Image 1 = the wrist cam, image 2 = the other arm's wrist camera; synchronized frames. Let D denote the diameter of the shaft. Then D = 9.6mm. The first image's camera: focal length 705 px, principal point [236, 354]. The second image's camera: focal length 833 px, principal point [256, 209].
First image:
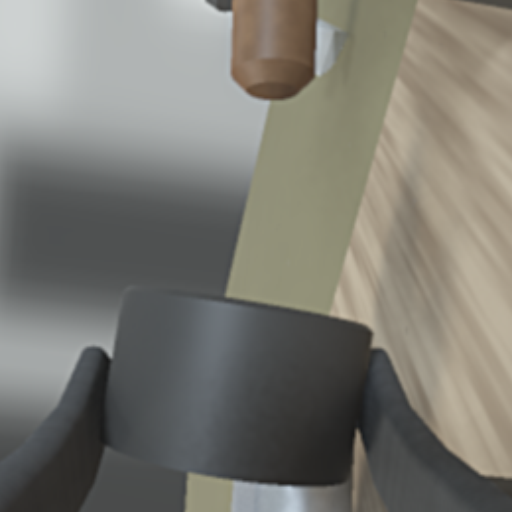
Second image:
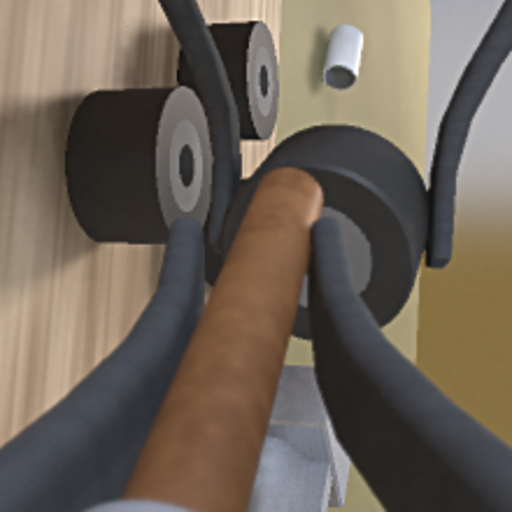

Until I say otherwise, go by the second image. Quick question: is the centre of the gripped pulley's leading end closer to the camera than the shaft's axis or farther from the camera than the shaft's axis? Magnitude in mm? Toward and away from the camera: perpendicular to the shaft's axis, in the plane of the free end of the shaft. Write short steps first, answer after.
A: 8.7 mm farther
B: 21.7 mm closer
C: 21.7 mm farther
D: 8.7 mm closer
The second image: leading end at [313, 258], shaft at [290, 194]
The first image: leading end at [248, 307], shaft at [272, 91]
Let g be the gap along the axis, d the offset away from the second image's camera, and s the offset to the right in the second image
s ≈ 6.3 mm
In the second image it looks -9.6 mm out along the axis: 0.42 g - 0.91 d + 0.06 s = -9.6
In the first image it looks 29.5 mm out along the axis: 0.94 g + 0.33 d + 0.06 s = 29.5
Solving: g = 23.3 mm, d = 21.7 mm
Answer: C
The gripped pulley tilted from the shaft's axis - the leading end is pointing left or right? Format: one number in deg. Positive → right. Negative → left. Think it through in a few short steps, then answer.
Leading end at [313, 258]
20 mm back along its center line: [337, 213]
If it were straight, that would be at [324, 211]
The difference has a component of 12.9 px right
At about 5.0 px/mm, that's 12.9 / 5.0 = 2.6 mm
Its tail end leans asin(2.6 / 20) = 7° that way, so its leading end points left
Answer: -7
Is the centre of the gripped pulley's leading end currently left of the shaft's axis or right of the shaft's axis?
Right
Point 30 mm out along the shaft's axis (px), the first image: [263, 357]
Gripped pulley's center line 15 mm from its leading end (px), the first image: [231, 409]
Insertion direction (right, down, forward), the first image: [0.03, -1.00, -0.02]
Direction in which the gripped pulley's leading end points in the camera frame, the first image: [0.16, -0.99, -0.02]
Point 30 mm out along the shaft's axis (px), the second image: [313, 125]
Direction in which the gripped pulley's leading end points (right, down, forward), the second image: [-0.30, 0.40, -0.87]
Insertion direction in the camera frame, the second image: [-0.17, 0.42, -0.89]
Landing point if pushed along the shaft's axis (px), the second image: [297, 328]
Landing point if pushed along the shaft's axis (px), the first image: [254, 147]
